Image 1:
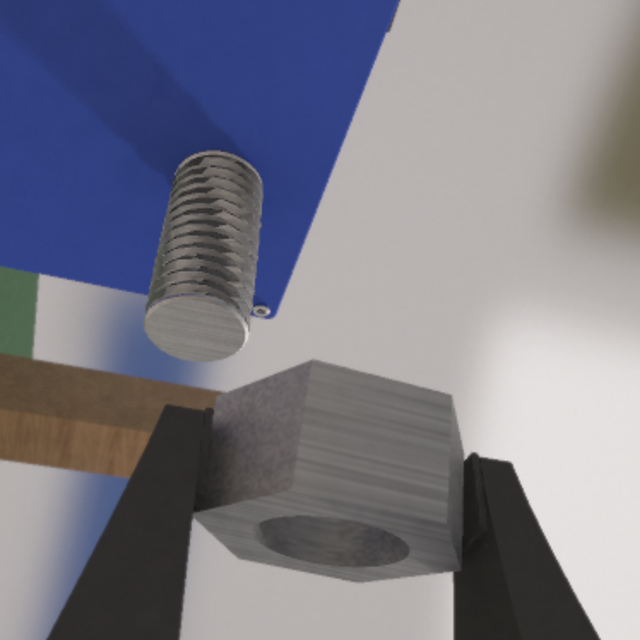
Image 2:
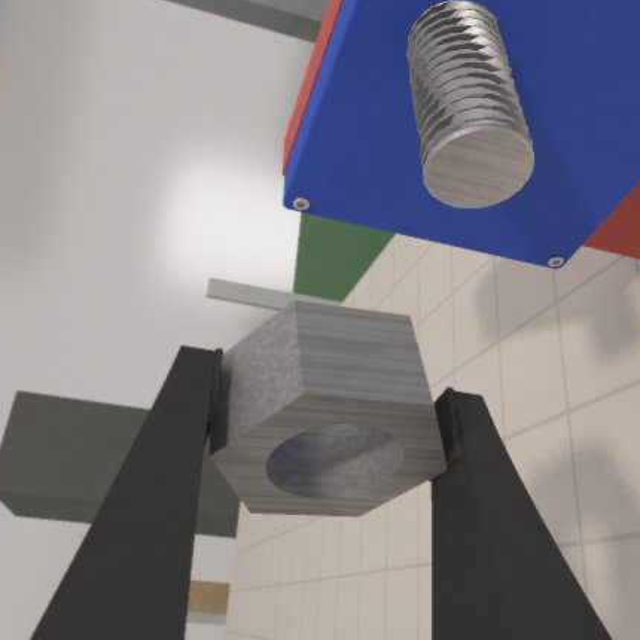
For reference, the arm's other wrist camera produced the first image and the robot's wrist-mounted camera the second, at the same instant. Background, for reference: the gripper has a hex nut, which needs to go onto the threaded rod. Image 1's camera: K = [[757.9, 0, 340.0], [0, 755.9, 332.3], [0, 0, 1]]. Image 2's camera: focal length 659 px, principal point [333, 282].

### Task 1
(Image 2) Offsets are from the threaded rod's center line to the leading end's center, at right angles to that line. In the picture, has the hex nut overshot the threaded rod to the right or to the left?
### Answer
It has overshot to the left.
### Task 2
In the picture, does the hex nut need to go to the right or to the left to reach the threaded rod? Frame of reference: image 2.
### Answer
It needs to go to the right.
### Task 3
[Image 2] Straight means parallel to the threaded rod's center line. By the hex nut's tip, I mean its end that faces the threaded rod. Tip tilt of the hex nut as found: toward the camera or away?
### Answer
As found, the tip is tilted 5.5° away from the camera.
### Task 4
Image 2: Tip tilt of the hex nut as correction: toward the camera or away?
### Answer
As correction, the tip should be tilted 5.5° toward the camera.
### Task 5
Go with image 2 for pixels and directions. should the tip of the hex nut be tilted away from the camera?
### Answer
no
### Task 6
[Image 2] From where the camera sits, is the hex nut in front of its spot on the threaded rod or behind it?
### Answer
behind
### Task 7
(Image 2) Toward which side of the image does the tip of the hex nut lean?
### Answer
Left
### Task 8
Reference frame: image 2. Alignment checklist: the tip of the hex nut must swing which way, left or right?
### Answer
right
